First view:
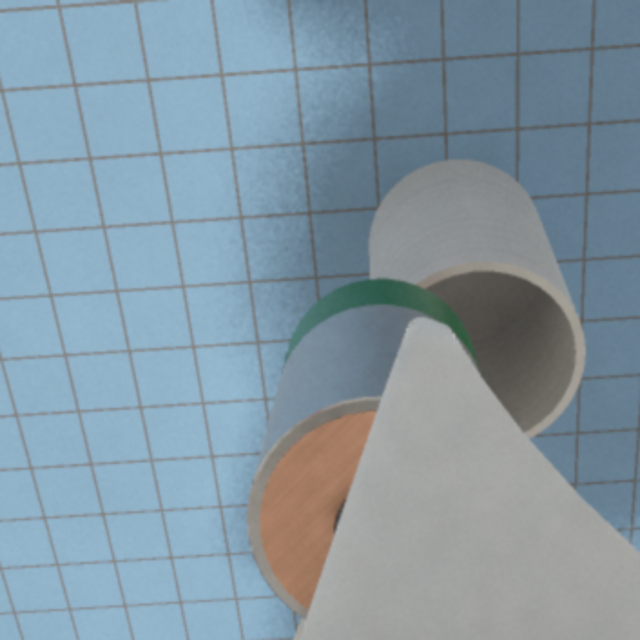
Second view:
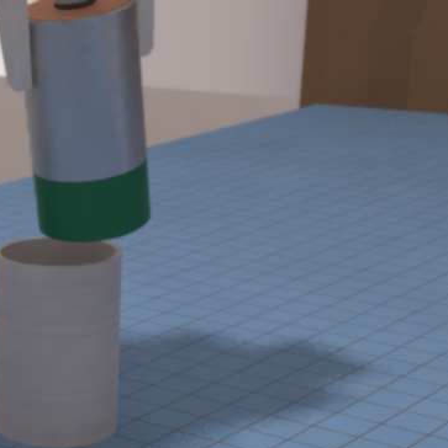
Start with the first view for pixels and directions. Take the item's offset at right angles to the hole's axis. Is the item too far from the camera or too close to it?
Too close to the camera, by 5.7 mm.
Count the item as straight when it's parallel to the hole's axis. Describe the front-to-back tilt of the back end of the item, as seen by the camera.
Leaning toward the camera
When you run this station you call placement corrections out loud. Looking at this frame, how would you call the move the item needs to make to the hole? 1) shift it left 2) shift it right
2
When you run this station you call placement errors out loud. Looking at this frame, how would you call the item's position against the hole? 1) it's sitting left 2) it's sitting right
1
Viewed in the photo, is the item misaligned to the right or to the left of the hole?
Left
